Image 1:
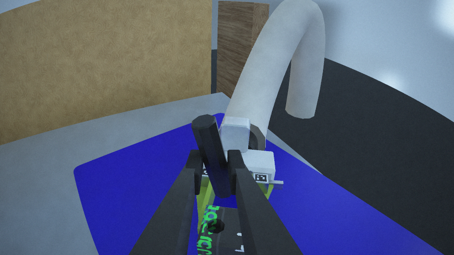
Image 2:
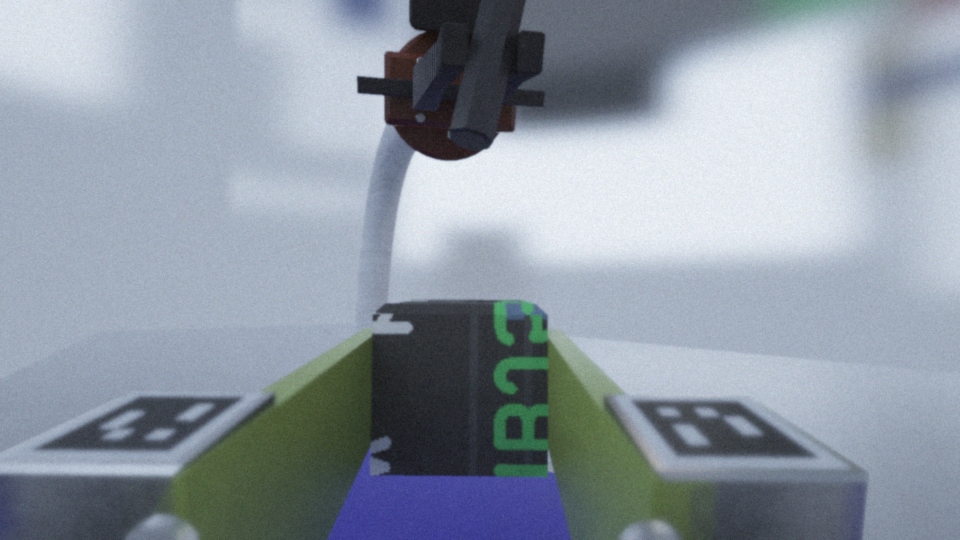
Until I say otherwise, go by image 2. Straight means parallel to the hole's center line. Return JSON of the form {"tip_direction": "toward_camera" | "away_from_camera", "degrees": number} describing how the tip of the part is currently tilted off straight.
{"tip_direction": "toward_camera", "degrees": 5}
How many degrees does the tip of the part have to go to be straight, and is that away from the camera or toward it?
5°, away from the camera
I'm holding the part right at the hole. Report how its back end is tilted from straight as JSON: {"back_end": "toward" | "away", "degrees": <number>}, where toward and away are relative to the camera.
{"back_end": "away", "degrees": 5}
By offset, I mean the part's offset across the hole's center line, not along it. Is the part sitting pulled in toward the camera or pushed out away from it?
Pushed out away from the camera, 1.5 mm.
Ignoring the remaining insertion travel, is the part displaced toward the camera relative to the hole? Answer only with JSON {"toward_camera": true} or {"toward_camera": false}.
{"toward_camera": false}
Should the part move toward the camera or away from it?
toward
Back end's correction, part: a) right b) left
b
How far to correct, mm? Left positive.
-6.3 mm
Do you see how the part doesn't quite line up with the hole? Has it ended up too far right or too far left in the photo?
It's ended up too far left.
